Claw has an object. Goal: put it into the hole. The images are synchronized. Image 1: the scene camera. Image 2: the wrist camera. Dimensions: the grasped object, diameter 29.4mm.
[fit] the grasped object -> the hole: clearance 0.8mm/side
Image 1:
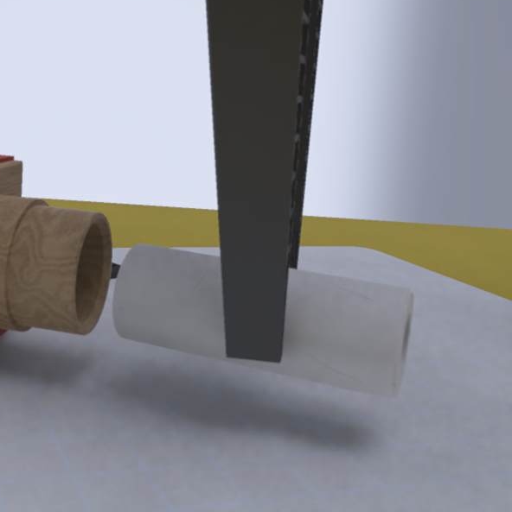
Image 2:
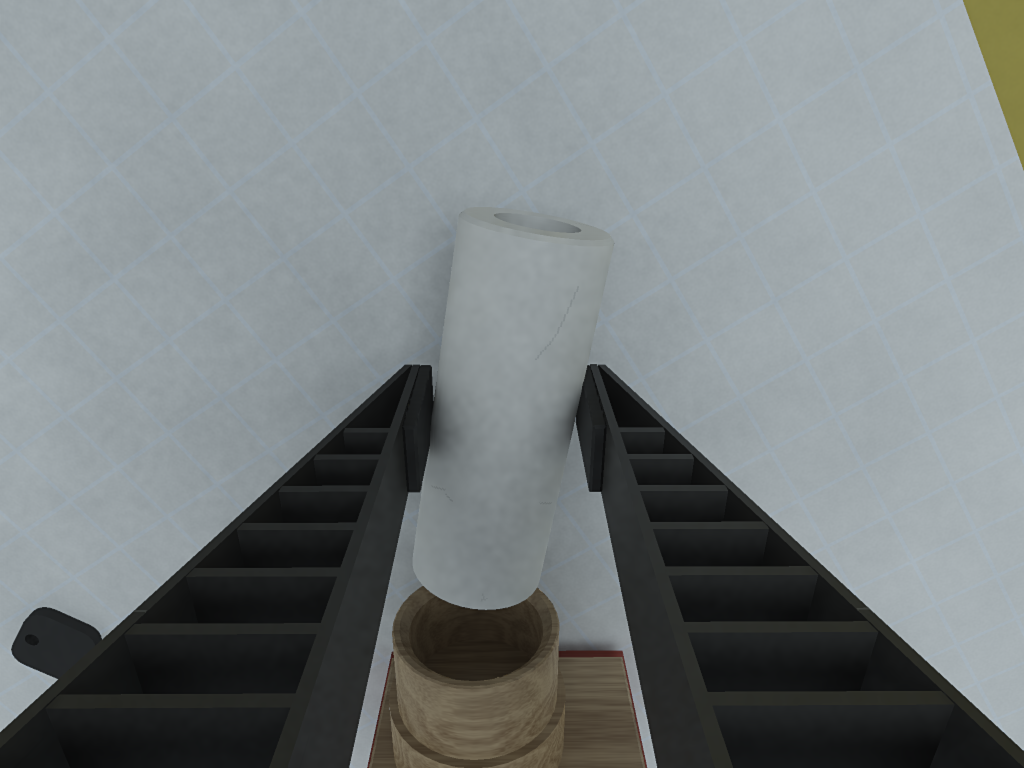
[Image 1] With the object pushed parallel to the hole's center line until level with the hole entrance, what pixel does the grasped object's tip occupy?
[93, 285]
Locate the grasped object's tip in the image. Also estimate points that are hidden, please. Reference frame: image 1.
[133, 290]
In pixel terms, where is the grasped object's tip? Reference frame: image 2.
[476, 565]
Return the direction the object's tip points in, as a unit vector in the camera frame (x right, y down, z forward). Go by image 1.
[-0.88, -0.13, 0.45]
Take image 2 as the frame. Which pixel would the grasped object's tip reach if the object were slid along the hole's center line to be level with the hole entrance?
[477, 610]
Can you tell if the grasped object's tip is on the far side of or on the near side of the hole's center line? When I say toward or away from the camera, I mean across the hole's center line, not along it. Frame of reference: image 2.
Far side
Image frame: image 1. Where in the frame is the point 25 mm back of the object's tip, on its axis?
[211, 306]
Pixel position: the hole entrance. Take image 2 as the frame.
[476, 621]
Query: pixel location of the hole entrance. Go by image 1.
[94, 273]
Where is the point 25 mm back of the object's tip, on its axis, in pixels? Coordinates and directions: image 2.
[493, 469]
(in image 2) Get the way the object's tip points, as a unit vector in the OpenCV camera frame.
[-0.16, 0.92, 0.37]
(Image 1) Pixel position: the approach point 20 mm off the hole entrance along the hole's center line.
[157, 282]
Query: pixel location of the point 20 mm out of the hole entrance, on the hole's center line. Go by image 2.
[474, 549]
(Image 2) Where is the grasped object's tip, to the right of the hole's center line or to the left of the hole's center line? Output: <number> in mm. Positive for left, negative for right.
0
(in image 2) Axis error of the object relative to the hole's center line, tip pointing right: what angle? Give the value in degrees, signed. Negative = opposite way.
-9
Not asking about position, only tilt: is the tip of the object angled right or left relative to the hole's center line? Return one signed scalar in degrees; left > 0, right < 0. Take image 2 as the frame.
9
